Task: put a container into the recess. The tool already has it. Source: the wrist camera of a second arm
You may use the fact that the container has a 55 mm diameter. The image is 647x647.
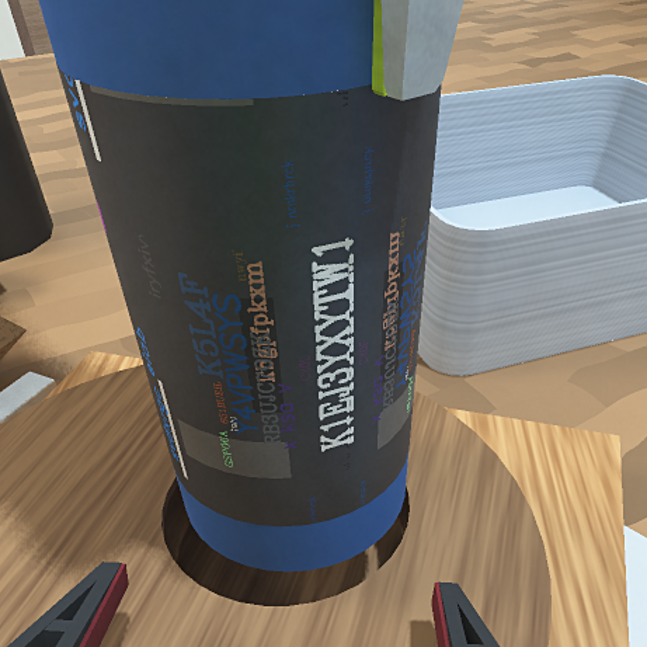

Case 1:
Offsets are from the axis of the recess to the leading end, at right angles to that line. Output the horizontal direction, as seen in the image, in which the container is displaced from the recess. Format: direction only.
right
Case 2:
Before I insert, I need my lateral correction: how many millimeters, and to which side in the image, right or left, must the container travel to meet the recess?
2.8 mm, left
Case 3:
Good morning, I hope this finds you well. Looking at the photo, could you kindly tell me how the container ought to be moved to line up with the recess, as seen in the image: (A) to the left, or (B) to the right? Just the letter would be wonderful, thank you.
A
